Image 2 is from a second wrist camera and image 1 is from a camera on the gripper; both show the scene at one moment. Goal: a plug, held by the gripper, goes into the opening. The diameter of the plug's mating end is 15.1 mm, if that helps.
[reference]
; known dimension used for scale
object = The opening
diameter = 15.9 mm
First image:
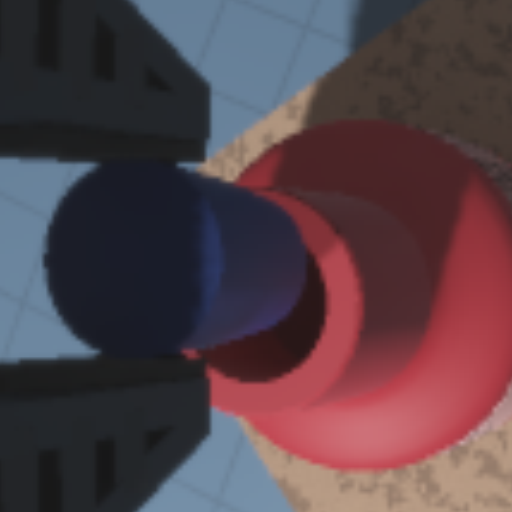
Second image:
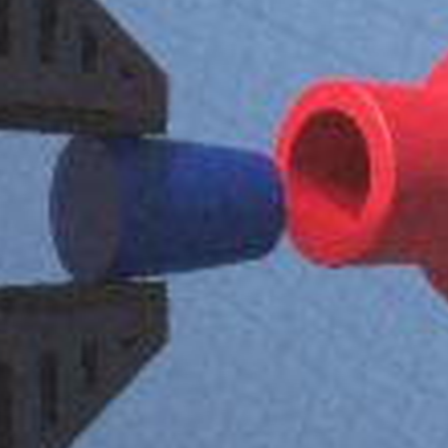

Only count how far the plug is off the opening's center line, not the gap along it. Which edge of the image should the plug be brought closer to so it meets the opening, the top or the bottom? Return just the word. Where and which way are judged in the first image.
bottom

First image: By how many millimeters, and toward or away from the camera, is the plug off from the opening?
2.9 mm toward the camera.

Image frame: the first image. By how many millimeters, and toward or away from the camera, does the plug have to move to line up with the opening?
2.9 mm away from the camera.
